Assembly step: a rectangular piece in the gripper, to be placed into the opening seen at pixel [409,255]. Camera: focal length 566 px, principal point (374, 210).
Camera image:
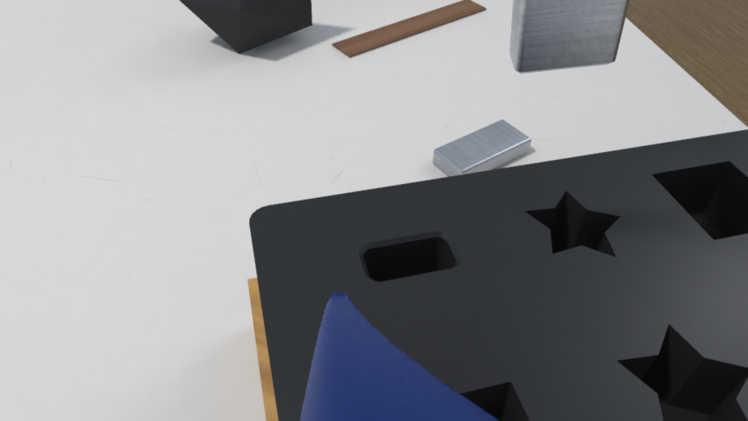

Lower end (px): (560, 60)
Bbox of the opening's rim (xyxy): [360, 232, 459, 280]
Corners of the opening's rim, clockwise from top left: (360, 247), (444, 232), (459, 263), (371, 280)
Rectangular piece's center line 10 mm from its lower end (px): (567, 11)
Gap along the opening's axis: 44.7 mm
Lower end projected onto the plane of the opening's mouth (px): (513, 228)
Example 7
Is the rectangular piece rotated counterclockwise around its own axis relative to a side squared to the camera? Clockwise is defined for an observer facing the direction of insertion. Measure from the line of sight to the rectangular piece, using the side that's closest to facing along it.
Yes
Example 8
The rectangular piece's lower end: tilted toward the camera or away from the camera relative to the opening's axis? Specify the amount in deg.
Away, 7°
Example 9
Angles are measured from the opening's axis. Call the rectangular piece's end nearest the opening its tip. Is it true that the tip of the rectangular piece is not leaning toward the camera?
Yes
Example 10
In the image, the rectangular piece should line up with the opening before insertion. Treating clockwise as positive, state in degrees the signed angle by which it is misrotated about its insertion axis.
+14°
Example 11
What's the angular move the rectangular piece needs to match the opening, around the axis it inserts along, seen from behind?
14 degrees counterclockwise
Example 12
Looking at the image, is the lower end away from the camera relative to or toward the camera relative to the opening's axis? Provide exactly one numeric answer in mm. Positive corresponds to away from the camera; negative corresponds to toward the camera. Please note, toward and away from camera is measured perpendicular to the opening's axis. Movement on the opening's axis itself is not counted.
+15.1
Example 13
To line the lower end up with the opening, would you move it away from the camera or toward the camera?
Toward
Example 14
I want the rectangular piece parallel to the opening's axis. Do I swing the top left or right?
Right
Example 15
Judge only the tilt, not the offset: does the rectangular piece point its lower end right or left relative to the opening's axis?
Right
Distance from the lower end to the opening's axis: 27.1 mm
